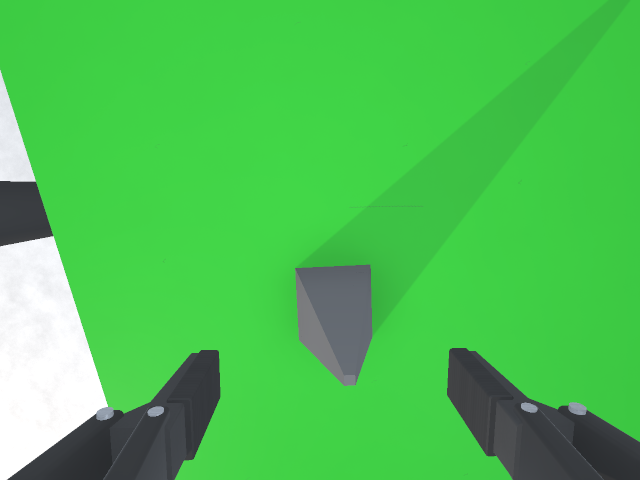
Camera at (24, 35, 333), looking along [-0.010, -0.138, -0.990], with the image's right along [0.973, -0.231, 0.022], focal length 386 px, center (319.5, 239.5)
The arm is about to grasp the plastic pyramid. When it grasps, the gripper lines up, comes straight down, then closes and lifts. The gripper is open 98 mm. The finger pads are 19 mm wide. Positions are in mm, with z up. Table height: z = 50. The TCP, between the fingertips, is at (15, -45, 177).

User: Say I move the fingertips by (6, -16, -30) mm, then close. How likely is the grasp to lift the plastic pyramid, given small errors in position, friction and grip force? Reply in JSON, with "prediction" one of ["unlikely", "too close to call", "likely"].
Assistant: {"prediction": "likely"}

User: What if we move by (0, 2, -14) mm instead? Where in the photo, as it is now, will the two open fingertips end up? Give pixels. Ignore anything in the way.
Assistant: (226, 356) and (436, 354)

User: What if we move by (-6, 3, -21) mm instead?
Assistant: (216, 350) and (419, 349)

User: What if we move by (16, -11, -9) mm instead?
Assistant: (264, 378) and (478, 376)

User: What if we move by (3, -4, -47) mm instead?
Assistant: (247, 338) and (424, 337)
